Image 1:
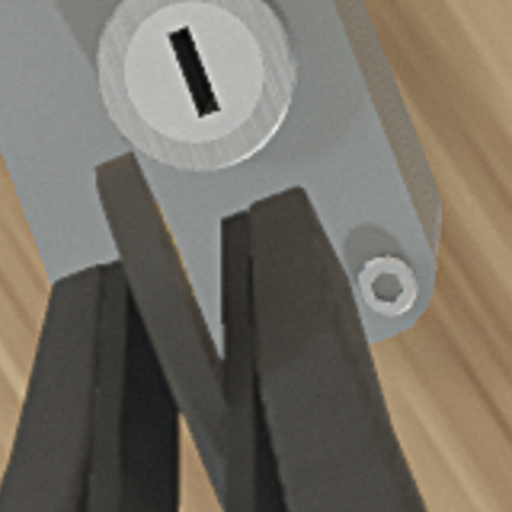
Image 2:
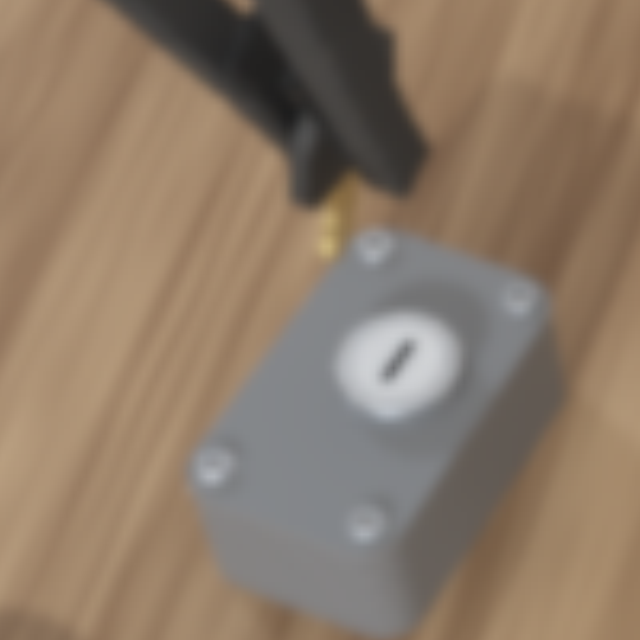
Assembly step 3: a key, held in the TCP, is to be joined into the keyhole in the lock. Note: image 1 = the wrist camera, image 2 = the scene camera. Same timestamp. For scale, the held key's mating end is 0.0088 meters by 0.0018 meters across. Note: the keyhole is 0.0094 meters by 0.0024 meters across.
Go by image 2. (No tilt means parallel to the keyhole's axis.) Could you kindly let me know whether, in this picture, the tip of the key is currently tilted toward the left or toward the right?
The tip is tilted toward the left.

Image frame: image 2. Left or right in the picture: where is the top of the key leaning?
Right

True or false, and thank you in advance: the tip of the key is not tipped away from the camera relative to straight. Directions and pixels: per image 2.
False

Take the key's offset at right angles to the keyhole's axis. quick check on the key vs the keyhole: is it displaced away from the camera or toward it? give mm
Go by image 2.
toward the camera, 6 mm

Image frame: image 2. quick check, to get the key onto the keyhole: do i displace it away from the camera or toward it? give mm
away from the camera, 6 mm

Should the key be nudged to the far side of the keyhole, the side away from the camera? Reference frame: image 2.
Yes

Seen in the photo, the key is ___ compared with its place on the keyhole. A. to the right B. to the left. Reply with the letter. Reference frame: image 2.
B
